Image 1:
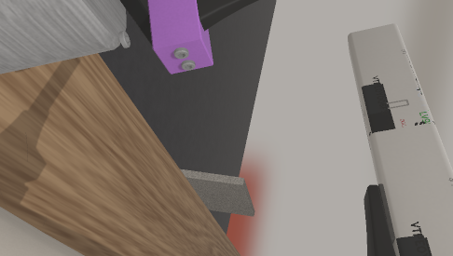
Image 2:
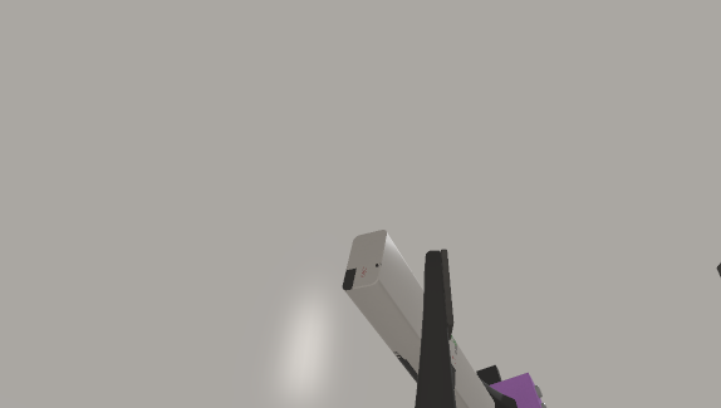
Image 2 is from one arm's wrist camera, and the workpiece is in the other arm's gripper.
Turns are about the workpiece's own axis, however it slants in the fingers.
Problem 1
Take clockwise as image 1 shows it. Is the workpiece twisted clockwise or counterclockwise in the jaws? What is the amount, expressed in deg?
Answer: 14° counterclockwise

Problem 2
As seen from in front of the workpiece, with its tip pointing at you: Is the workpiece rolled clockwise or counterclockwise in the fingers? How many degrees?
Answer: 14° clockwise

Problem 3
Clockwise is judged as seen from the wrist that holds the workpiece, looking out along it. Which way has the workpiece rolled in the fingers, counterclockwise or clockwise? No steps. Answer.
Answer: counterclockwise
